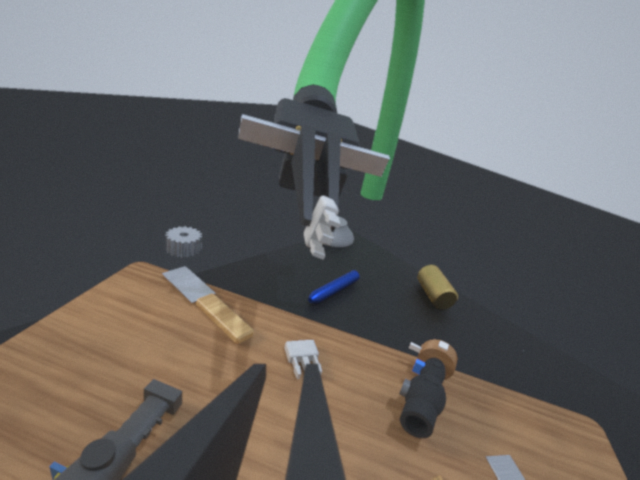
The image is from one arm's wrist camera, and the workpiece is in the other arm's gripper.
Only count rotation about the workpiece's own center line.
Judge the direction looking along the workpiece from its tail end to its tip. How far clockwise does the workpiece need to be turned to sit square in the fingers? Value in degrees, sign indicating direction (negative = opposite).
9.0

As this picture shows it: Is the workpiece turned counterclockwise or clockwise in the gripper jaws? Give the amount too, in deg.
clockwise, 9.0 degrees

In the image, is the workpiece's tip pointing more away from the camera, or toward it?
toward

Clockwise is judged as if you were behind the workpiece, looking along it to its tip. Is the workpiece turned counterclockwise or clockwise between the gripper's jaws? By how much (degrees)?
counterclockwise, 9.0 degrees
